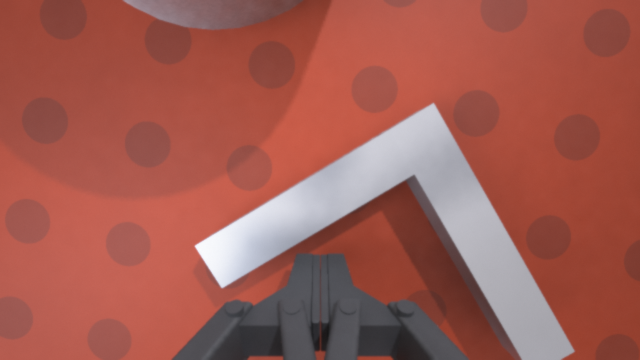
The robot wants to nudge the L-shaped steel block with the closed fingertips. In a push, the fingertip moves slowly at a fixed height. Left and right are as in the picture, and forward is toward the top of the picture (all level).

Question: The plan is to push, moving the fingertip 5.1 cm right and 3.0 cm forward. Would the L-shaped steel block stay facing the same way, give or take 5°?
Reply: Yes.

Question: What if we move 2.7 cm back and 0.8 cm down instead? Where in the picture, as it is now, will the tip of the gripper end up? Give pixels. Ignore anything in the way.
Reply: [320, 329]

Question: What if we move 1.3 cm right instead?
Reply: [357, 267]
